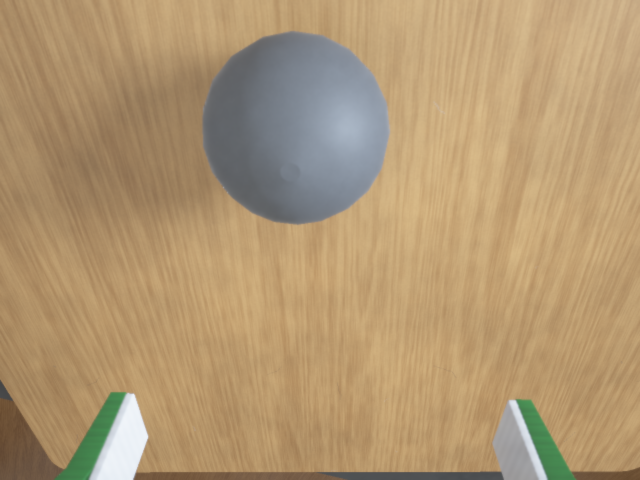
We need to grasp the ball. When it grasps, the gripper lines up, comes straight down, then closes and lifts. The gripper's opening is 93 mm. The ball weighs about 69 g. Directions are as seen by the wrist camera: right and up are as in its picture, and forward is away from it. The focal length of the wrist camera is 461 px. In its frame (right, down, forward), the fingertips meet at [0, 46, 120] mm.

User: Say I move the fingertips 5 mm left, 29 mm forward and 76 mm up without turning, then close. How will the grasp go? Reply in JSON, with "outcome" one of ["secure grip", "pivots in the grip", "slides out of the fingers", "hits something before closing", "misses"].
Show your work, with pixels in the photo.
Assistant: Open fingertips: [161, 145] and [448, 149]
Their height above the table: 35 mm
Way in: clear.
The fingers overlap it by 25 mm from their tips.
Width at the pads: 58 mm
Once gripped, the pads press on it about 10° from head-on.
Weight: about 69 g
Center of mass: [296, 132], 4 mm horizontally from the middle of where it's gripped
The pads can hold that.
Answer: {"outcome": "secure grip"}
